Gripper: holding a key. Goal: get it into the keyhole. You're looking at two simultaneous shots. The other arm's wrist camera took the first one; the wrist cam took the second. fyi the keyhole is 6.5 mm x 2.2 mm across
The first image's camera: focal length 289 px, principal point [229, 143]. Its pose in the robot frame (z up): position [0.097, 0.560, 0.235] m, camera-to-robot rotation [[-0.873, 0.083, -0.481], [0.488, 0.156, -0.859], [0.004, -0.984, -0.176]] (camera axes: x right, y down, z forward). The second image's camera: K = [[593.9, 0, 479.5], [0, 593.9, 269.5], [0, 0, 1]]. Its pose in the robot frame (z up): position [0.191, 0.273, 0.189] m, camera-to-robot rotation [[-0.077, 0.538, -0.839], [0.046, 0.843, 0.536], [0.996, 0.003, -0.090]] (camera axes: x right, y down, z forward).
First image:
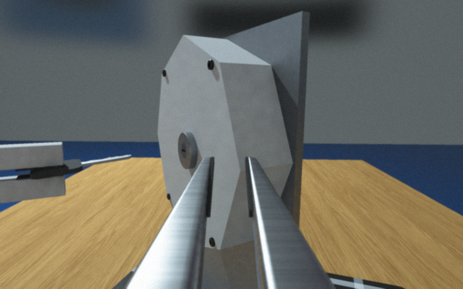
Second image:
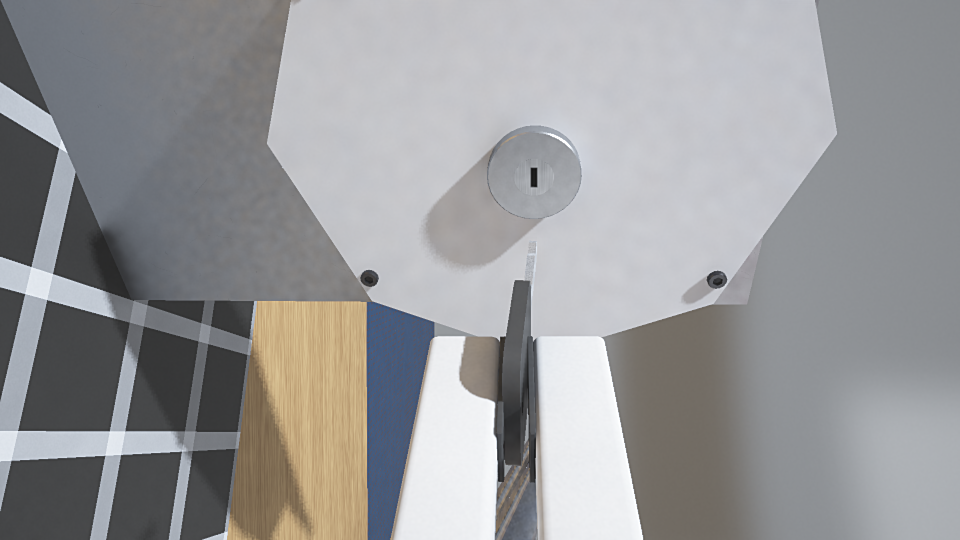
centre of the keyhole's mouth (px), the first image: [183, 150]
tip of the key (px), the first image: [131, 156]
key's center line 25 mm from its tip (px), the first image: [93, 162]
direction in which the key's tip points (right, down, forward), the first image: [0.86, -0.14, 0.49]
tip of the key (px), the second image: [533, 243]
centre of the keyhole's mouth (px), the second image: [534, 177]
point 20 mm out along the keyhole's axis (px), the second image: [533, 206]
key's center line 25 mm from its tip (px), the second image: [526, 303]
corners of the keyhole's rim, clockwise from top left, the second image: [530, 167], [537, 167], [537, 187], [530, 187]
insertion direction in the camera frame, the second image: [0.08, -0.53, 0.84]
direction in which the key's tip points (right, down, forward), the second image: [0.13, -0.56, 0.82]
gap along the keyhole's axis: 40 mm
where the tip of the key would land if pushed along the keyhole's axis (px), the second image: [533, 179]
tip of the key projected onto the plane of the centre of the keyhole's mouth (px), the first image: [184, 151]
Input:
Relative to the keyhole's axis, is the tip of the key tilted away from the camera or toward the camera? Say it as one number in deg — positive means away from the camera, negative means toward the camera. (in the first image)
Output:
1
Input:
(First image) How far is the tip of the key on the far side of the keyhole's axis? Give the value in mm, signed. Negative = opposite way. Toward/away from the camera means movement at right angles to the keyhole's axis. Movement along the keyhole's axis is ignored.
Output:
-1
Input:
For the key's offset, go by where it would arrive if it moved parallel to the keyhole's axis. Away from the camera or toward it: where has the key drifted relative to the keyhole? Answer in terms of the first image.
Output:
Toward it
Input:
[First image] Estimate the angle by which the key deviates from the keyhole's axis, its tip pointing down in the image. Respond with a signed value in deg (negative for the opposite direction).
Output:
-4
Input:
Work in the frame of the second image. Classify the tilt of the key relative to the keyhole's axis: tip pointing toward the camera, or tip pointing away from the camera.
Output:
toward
